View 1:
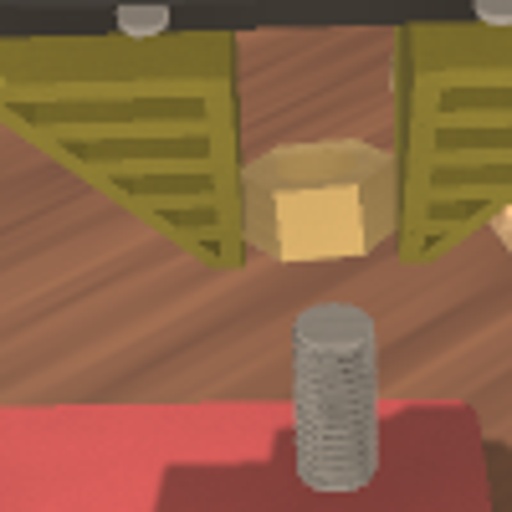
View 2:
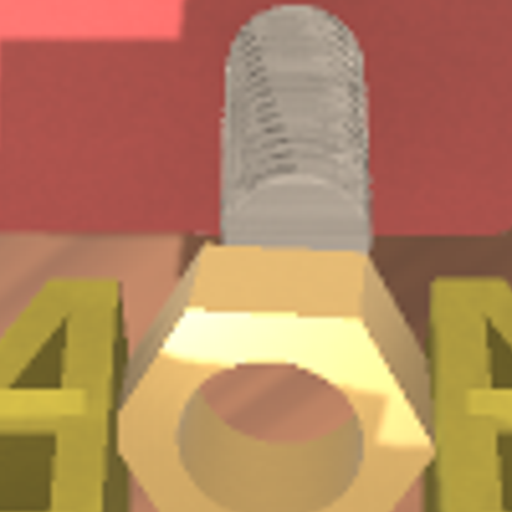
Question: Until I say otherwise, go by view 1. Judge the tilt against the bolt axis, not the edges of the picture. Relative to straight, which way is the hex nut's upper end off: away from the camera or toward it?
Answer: Its upper end is off away from the camera.
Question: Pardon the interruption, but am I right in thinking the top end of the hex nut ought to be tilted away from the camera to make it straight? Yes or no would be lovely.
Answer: No
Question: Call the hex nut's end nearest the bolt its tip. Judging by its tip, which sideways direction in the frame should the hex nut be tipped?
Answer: Left
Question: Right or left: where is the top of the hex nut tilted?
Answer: left
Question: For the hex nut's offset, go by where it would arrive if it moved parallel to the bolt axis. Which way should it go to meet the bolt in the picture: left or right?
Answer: Right
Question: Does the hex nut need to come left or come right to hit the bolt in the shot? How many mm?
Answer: Right, 1 mm
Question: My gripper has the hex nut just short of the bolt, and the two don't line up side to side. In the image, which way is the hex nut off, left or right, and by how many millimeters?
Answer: Left, 1 mm
